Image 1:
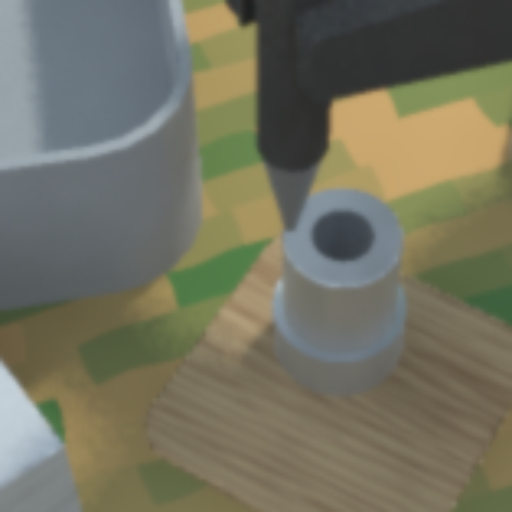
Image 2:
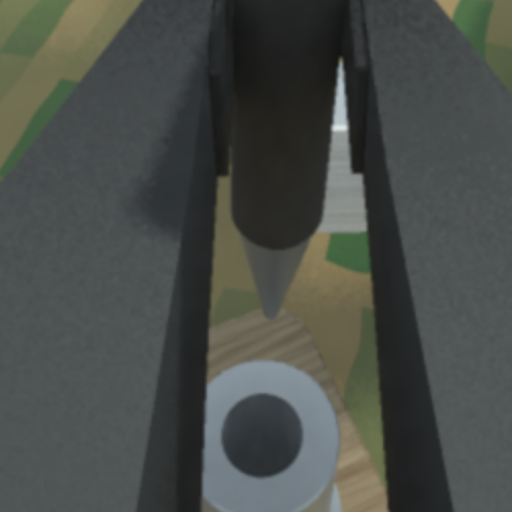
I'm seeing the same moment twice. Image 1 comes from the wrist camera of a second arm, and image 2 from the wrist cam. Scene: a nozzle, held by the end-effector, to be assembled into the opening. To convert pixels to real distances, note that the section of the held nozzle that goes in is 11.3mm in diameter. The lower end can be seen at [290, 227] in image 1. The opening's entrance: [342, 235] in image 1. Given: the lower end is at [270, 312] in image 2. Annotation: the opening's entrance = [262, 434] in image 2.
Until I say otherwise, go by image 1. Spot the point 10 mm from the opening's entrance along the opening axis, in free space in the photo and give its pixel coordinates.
[344, 204]
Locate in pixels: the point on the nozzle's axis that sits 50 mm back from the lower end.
[295, 36]
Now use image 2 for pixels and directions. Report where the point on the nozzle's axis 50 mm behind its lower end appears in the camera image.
[285, 67]
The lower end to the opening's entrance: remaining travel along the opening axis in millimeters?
11.7 mm
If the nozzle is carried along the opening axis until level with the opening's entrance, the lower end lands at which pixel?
[268, 356]
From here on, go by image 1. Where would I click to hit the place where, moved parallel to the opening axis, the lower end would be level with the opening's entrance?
[290, 263]
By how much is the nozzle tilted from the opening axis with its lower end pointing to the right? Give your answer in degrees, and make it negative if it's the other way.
-1.0
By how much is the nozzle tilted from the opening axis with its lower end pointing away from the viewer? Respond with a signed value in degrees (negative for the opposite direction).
-0.7
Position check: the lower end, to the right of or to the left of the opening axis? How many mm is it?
left, 9.6 mm
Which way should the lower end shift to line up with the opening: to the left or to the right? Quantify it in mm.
right, 9.6 mm
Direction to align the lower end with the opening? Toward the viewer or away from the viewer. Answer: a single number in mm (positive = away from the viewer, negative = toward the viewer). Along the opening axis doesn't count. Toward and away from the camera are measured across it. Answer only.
6.6
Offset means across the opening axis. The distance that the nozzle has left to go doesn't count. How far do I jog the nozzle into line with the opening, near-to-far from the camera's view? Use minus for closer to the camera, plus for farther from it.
+6.6 mm
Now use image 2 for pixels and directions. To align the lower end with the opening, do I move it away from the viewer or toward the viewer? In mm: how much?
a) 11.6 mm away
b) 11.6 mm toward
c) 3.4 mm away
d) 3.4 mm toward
b
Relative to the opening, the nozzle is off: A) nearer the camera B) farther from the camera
B
